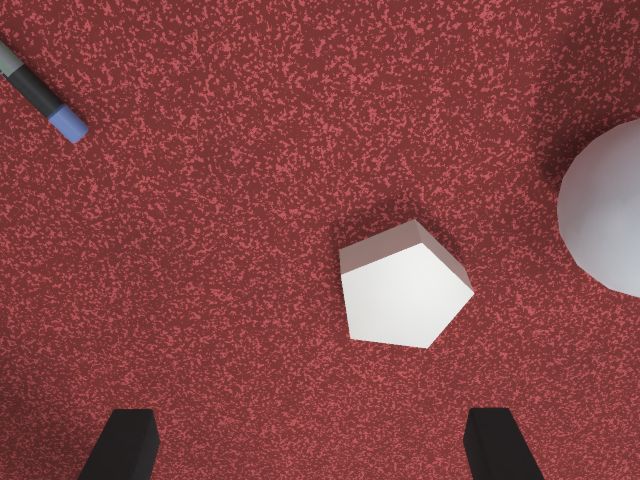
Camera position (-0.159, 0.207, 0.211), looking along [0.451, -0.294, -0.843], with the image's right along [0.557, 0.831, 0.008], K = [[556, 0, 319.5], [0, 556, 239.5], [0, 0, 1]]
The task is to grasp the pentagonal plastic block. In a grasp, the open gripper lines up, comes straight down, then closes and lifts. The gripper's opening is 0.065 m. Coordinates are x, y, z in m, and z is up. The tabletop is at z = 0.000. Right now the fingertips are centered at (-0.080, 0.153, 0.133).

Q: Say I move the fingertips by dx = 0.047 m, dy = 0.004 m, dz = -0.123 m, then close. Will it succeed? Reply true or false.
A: false

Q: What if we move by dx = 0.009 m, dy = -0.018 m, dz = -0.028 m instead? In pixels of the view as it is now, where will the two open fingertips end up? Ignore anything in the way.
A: (155, 383) and (397, 382)

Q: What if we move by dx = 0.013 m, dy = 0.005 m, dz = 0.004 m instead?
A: (209, 466) and (515, 465)
